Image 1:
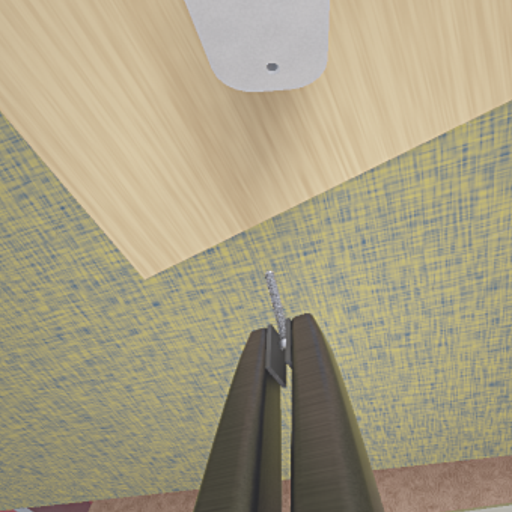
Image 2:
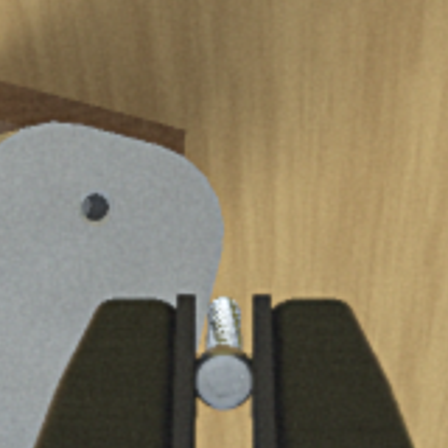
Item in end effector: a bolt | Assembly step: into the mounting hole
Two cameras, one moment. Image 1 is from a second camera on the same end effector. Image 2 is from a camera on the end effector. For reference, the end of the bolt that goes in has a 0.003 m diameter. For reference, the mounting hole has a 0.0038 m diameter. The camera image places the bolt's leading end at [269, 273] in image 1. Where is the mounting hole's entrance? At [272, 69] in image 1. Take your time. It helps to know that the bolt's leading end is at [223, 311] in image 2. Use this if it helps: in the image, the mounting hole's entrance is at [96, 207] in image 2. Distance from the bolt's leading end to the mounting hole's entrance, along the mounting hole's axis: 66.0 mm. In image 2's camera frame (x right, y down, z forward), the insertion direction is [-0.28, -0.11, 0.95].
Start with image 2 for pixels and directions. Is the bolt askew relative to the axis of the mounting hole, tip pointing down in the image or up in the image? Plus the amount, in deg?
up, 7 degrees
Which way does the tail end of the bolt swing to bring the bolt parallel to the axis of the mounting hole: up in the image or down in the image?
up
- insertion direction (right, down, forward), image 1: [-0.02, -1.00, 0.01]
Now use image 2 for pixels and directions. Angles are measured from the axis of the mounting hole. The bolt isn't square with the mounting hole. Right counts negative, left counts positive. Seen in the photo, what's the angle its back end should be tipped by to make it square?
-16°
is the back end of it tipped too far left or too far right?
left
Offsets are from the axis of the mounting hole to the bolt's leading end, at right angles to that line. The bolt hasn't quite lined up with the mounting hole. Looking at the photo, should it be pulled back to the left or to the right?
It should be pulled back to the right.
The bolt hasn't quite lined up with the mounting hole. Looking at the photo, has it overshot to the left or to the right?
It has overshot to the left.
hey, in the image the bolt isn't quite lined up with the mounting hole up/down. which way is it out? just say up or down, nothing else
down
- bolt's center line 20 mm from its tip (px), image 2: [223, 371]
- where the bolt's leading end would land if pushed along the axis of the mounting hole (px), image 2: [90, 265]
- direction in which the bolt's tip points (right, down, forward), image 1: [-0.23, -0.95, 0.22]
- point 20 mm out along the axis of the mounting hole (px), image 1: [273, 131]
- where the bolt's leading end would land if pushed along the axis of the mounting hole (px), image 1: [264, 50]
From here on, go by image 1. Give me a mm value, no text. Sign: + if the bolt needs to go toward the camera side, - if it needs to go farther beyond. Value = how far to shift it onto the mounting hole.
-7.7
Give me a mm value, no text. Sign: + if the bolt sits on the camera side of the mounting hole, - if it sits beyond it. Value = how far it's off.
7.7
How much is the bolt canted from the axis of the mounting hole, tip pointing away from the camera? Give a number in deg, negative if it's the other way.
13
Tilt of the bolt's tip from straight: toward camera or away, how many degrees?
Away, 13°
